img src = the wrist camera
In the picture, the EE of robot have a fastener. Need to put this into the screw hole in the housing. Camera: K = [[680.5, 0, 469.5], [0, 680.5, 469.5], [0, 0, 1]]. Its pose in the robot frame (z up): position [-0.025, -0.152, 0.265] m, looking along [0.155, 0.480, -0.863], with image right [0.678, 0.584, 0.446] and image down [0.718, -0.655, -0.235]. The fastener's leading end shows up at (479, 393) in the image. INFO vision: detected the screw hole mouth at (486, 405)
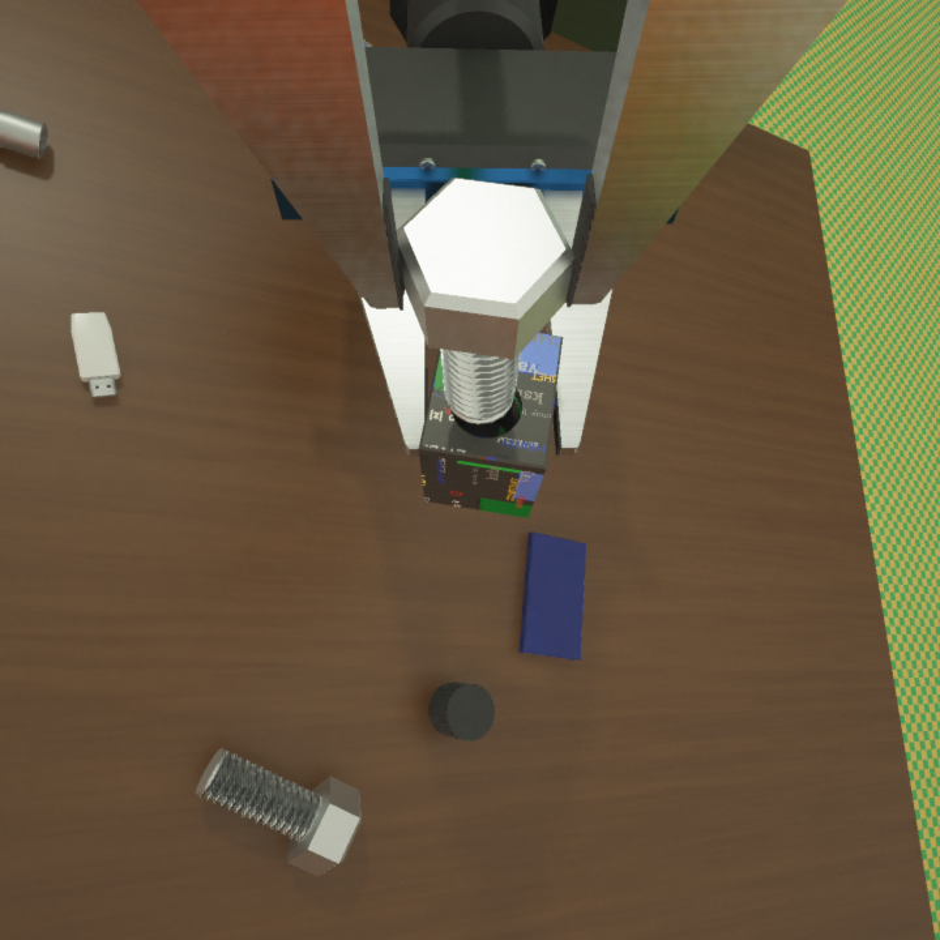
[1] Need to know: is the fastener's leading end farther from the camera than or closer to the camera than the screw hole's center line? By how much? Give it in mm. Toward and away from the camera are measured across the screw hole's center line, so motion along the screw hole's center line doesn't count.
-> Closer, 2 mm
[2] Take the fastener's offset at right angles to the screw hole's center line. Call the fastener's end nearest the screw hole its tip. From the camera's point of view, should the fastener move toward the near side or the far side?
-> Toward the far side.
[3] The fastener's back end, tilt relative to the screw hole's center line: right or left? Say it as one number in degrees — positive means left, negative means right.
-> 1
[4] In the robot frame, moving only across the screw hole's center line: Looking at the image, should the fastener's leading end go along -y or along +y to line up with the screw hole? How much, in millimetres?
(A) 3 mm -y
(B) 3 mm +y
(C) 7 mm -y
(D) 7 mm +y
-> B
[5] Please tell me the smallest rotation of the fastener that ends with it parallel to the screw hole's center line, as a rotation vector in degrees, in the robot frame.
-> [-1, 1, 0]
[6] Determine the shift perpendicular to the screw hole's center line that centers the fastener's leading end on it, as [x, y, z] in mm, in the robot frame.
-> [0.2, 2.7, 0.7]
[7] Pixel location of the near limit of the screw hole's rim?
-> (483, 437)
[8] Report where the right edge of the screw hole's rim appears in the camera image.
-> (522, 408)
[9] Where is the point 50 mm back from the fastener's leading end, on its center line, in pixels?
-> (484, 244)
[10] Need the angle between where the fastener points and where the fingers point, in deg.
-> 0°
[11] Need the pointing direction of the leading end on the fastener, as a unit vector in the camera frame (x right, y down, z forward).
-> [0.00, 0.36, 0.93]
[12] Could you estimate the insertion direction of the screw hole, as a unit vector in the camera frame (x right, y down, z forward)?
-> [-0.03, 0.36, 0.93]
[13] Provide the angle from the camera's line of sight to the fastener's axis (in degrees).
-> 27°
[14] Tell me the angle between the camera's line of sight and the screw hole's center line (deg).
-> 26°
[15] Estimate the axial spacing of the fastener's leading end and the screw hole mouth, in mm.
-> 10 mm
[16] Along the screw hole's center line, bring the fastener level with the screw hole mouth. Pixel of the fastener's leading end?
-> (478, 412)
